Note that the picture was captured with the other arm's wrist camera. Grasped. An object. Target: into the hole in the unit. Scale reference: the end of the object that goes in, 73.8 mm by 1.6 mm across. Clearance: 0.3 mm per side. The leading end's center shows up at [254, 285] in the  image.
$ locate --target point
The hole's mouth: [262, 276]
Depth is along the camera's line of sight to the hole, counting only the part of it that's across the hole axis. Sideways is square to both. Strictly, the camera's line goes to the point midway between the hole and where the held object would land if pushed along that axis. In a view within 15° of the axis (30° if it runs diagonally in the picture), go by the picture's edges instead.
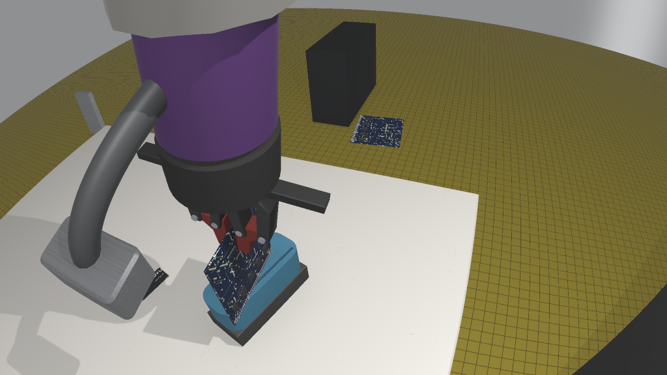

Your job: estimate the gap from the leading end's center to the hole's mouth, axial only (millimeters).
1.8 mm

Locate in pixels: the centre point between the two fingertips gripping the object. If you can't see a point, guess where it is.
[237, 242]

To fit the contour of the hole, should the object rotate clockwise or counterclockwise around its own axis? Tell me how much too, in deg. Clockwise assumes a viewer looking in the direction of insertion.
Clockwise, 21°

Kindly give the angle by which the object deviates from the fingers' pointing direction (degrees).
11°

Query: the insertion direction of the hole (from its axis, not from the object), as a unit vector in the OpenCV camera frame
[0.06, 0.76, 0.65]

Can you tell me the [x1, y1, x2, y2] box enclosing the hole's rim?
[229, 247, 292, 308]

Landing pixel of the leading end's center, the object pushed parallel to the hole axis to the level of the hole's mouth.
[254, 287]

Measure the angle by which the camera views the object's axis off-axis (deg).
36°

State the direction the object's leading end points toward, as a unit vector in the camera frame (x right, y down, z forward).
[0.06, 0.76, 0.65]

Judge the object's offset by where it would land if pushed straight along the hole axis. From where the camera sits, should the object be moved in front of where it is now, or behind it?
behind

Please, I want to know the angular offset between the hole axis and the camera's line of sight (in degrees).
37°

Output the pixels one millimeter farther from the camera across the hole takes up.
1.0
